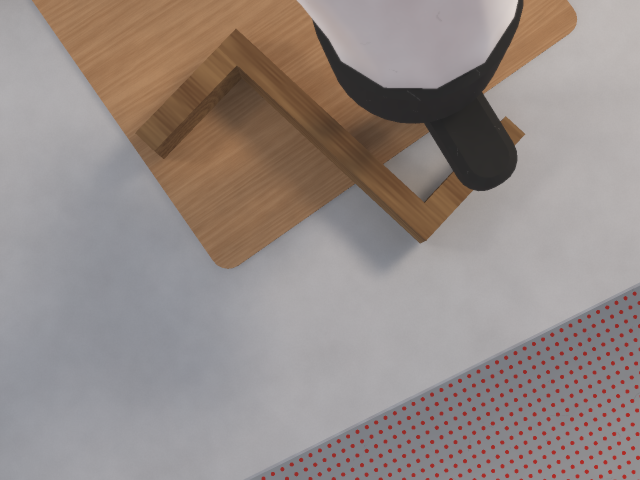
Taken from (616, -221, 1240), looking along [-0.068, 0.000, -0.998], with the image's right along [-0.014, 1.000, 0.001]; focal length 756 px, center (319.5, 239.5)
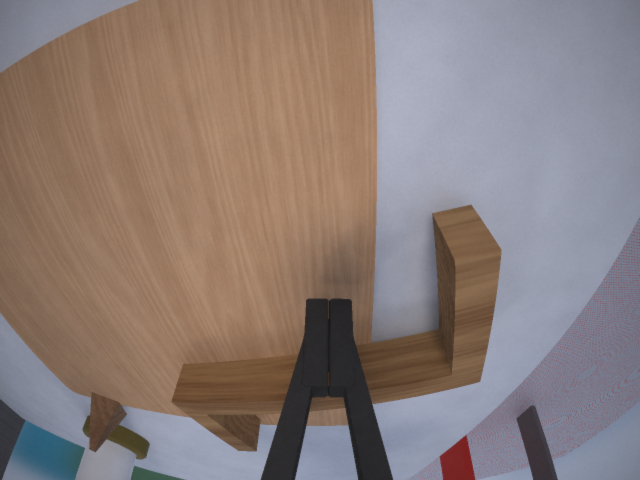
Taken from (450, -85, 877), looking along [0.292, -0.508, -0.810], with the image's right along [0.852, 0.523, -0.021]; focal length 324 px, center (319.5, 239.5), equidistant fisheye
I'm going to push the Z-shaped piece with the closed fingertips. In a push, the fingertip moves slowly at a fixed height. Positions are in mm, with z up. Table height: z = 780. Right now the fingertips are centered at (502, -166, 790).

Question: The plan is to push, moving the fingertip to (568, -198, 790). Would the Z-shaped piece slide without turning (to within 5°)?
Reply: No
